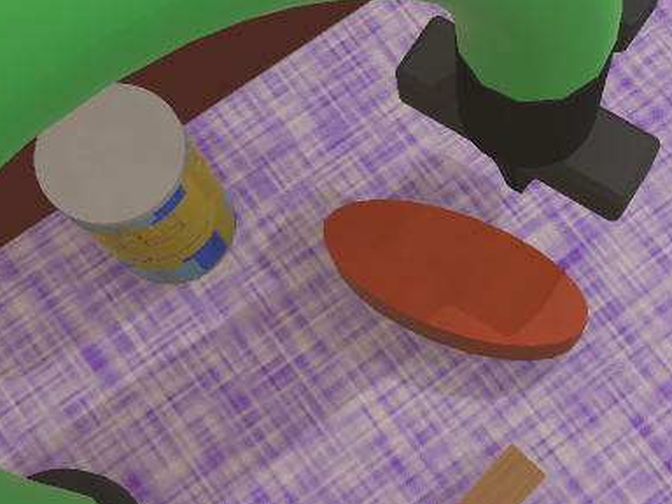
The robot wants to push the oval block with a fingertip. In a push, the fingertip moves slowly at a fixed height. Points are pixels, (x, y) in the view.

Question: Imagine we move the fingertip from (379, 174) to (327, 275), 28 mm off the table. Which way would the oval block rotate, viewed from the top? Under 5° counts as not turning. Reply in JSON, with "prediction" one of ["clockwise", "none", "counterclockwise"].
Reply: {"prediction": "counterclockwise"}
